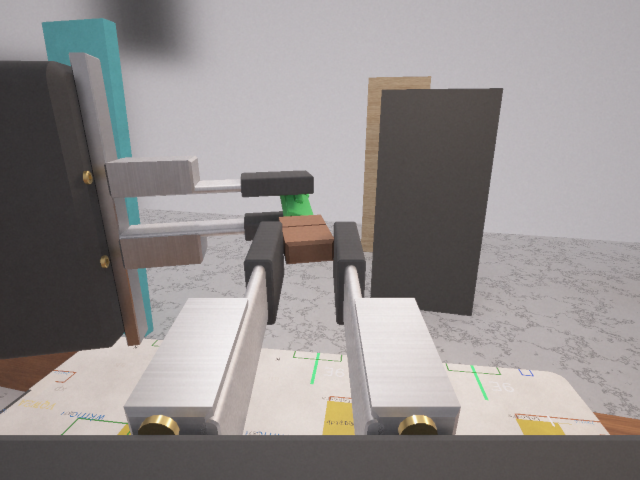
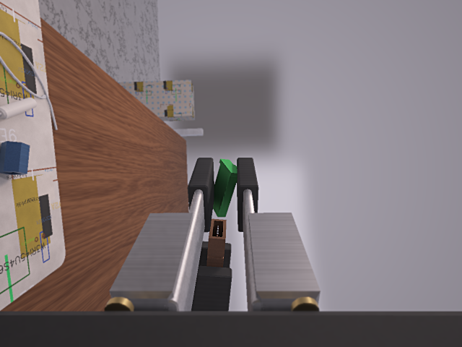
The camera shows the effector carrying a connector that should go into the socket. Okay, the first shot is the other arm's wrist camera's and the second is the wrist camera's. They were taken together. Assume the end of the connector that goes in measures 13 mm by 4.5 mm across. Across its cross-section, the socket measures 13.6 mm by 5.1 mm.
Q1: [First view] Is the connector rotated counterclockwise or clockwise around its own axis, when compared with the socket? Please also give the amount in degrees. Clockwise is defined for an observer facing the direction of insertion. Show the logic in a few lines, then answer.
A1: Across its tip, its midline runs from (285, 215) to (313, 223)
Matched to the socket, that would run from (284, 220) to (314, 218)
So it's rolled about 23° counterclockwise
Answer: 23° counterclockwise
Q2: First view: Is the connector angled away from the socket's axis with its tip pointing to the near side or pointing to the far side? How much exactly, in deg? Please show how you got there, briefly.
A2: Tip at (299, 219)
20 mm back along its center line: (294, 198)
If it were straight, that would be at (294, 205)
The difference has a component of 7.0 px to the near side
At about 2.01 px/mm, that's 7.0 / 2.01 = 3.5 mm
Its rear end leans asin(3.5 / 20) = 10° that way, so its tip points to the far side
Answer: 10° to the far side
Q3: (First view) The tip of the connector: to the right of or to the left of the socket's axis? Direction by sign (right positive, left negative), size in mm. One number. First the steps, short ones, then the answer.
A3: Tip at (299, 219), socket at (300, 225)
Gap along the axis ≈ 10.3 mm
Pushed straight in, it lands at (303, 227)
Its miss has a component of 1.6 px right
Scale that way ≈ 2.48 px/mm
Offset = 1.6 / 2.48 = 0.6 mm
Answer: 0.6
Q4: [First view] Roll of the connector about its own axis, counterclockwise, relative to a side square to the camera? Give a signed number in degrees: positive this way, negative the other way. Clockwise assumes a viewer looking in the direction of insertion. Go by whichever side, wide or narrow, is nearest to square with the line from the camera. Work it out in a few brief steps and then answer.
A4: Across its tip, its midline runs from (285, 215) to (313, 223)
Square to the camera, that would run from (285, 223) to (314, 215)
So it's rolled about 35° counterclockwise
Answer: 35
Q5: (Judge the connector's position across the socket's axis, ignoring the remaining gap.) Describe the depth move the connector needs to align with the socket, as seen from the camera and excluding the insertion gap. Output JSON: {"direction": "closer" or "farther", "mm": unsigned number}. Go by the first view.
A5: {"direction": "closer", "mm": 1.4}
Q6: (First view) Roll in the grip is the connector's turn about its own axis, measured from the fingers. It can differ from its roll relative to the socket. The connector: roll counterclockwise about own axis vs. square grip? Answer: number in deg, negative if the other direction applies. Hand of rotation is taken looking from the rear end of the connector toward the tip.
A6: 23
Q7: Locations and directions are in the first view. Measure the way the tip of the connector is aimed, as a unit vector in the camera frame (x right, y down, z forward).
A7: [0.17, 0.55, -0.82]
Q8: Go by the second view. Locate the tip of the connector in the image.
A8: (217, 209)
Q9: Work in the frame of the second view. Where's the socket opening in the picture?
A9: (218, 228)
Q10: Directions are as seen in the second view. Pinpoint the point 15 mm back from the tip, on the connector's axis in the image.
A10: (225, 183)
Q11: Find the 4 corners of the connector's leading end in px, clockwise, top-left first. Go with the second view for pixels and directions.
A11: (209, 202), (217, 202), (225, 217), (217, 217)
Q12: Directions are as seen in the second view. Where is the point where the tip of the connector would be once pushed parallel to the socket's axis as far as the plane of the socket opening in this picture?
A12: (215, 226)
